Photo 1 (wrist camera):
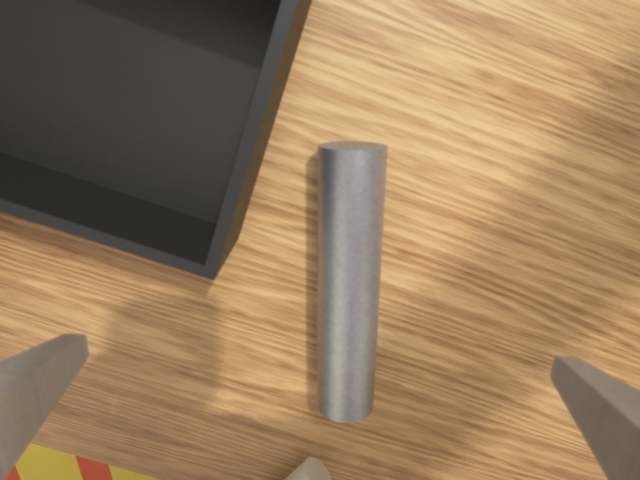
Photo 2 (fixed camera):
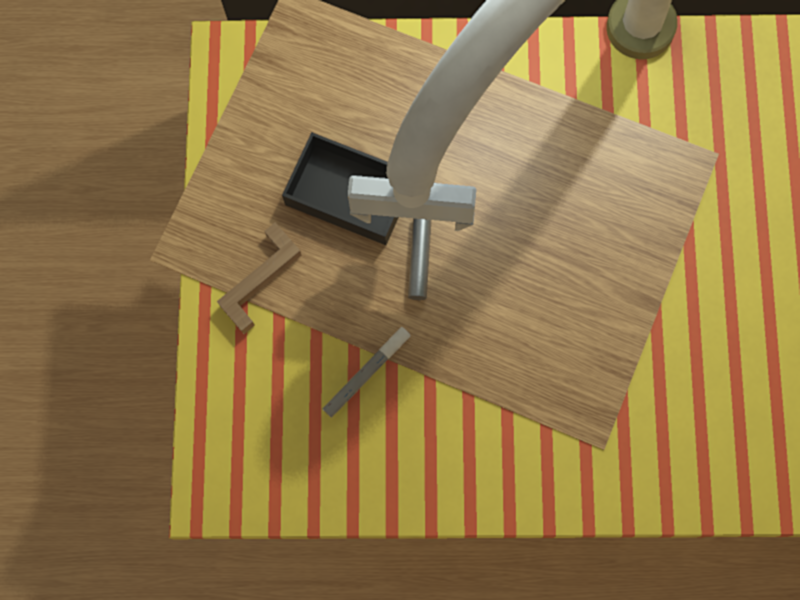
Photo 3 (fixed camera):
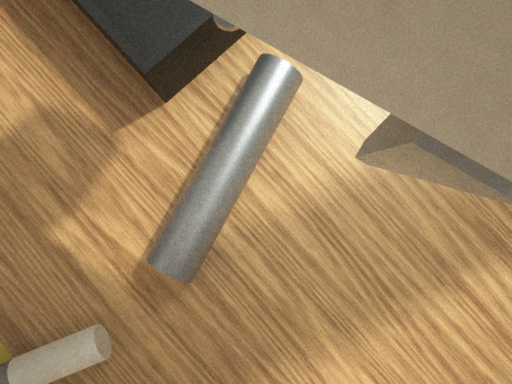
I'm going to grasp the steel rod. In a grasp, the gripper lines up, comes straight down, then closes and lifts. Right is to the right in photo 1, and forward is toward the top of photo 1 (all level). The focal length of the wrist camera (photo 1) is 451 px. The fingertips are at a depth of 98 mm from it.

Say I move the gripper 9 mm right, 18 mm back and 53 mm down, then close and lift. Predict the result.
The fingers miss it, and close on air.
